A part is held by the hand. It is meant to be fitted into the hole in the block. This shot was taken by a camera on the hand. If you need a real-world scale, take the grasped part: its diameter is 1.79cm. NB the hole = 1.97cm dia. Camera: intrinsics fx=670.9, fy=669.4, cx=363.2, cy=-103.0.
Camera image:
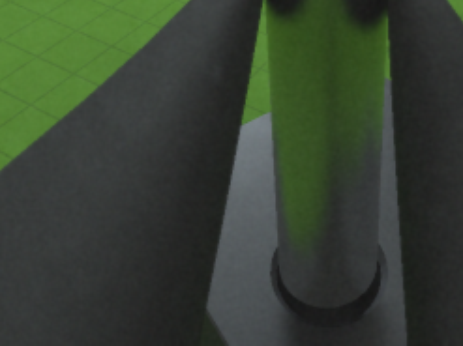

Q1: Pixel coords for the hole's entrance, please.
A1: (329, 268)

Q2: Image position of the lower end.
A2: (328, 259)

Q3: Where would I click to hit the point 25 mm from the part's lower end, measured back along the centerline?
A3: (327, 159)

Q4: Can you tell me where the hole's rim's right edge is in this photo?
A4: (381, 272)

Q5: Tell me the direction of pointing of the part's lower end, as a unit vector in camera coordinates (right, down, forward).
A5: [-0.02, 0.90, 0.43]

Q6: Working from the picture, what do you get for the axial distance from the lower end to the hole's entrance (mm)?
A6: 4.4 mm

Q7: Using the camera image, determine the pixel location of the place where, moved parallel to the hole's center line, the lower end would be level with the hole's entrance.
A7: (327, 275)

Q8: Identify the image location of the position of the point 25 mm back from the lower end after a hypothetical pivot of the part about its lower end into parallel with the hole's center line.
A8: (336, 160)

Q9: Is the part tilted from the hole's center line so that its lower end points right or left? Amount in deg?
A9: right, 3°

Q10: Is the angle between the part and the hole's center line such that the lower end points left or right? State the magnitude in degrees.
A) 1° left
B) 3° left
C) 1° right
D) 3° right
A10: D

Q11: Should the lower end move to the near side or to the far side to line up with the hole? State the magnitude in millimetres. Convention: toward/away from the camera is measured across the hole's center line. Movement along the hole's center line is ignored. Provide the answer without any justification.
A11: far side, 1.5 mm

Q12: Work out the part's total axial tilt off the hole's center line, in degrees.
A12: 3°
